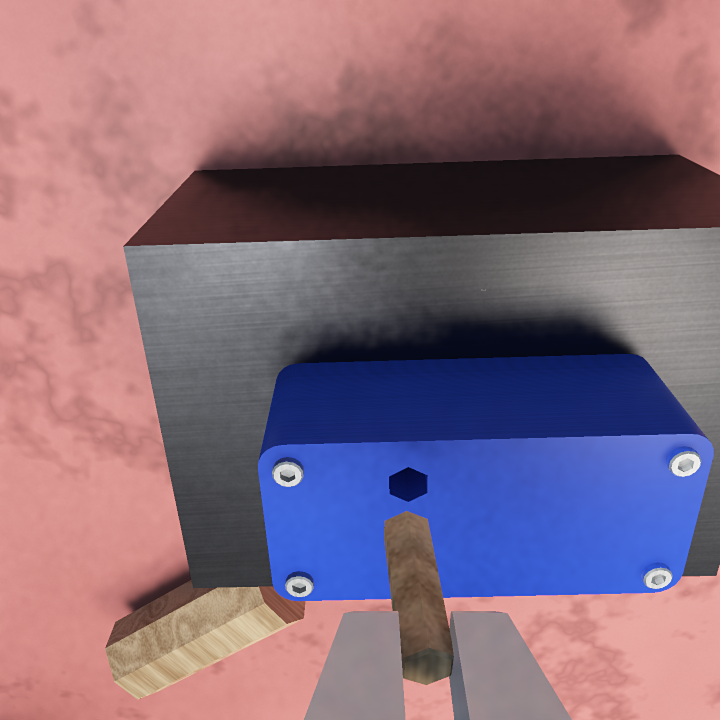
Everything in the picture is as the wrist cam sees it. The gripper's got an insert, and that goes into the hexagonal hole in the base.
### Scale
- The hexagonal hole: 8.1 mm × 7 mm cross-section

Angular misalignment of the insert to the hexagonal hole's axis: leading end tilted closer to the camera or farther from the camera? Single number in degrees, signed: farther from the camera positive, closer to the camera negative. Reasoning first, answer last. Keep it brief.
If it were straight, the insert would be seen about 42° from end-on
It's seen about 47° from end-on
Its tail end leans 47 - 42 = 5° farther from the camera, so its leading end points closer to the camera
=> -5

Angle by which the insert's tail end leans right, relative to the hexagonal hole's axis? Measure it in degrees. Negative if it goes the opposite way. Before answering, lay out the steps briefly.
Leading end at (405, 526)
20 mm back along its center line: (423, 639)
If it were straight, that would be at (414, 632)
The difference has a component of 8.0 px right
At about 7.64 px/mm, that's 8.0 / 7.64 = 1.0 mm
Its tail end leans asin(1.0 / 20) = 3° that way, so its leading end points left
=> 3

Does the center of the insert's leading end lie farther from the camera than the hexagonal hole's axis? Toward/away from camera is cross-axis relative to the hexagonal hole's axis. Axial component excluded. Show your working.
Leading end at (405, 526), hexagonal hole at (408, 484)
Gap along the axis ≈ 17.7 mm
Pushed straight in, it lands at (399, 458)
Its miss has a component of 26.7 px closer to the camera
Scale that way ≈ 4.43 px/mm
Offset = 26.7 / 4.43 = 6.0 mm
=> no

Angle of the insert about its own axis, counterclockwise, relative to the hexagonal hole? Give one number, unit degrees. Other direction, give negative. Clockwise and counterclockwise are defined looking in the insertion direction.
-2
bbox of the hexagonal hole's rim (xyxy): [389, 467, 427, 501]
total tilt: 6°
